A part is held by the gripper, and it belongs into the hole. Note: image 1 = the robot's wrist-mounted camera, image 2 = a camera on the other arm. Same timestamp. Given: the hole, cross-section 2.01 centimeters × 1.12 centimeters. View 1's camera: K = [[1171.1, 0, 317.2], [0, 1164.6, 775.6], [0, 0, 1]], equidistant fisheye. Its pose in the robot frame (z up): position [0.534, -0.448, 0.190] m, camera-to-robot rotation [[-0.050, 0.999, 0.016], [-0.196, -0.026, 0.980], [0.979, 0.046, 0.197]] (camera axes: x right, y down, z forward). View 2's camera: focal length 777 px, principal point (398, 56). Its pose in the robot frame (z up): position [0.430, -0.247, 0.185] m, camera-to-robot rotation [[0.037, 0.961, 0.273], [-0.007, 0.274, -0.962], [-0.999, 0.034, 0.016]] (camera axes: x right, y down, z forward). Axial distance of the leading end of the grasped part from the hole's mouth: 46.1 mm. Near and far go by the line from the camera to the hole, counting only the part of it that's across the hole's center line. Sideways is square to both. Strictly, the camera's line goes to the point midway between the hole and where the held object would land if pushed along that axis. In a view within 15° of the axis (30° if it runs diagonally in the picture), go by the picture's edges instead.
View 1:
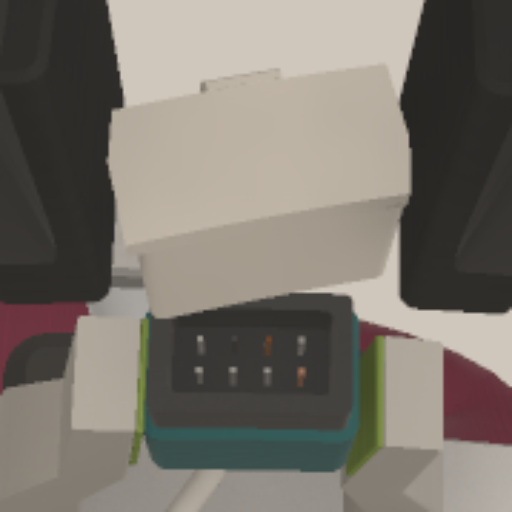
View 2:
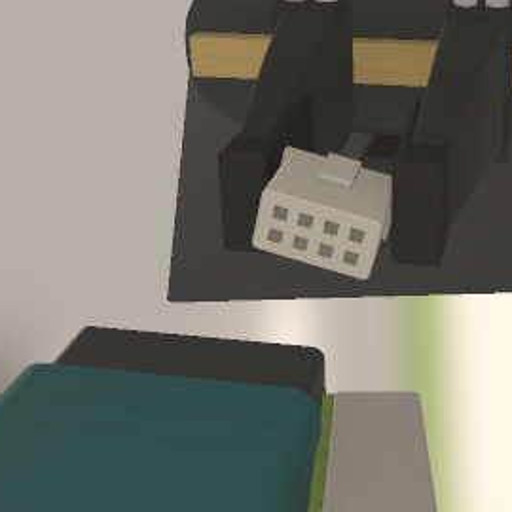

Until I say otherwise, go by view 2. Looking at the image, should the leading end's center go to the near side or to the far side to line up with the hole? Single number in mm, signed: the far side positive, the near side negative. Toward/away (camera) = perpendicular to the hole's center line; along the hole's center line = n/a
-6.1
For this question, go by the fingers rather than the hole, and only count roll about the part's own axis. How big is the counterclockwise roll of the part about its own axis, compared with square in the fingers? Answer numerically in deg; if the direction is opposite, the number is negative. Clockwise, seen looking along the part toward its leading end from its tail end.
14
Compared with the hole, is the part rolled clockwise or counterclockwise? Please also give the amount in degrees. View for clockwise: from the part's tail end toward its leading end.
Counterclockwise, 14°
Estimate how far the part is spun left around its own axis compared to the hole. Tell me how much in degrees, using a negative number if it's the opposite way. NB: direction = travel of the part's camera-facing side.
-14
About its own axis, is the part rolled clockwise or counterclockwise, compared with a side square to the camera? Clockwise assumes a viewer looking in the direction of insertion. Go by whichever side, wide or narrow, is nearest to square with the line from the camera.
Clockwise
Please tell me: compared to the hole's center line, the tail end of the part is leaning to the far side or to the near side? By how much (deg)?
0°
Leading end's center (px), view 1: (256, 241)
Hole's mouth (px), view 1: (251, 350)
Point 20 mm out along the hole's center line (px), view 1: (252, 288)
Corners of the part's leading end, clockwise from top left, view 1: (128, 210), (356, 167), (387, 277), (152, 323)
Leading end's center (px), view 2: (315, 235)
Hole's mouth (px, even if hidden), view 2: (204, 405)
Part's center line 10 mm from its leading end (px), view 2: (329, 206)
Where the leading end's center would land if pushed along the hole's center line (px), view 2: (205, 458)
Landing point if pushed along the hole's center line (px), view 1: (252, 400)
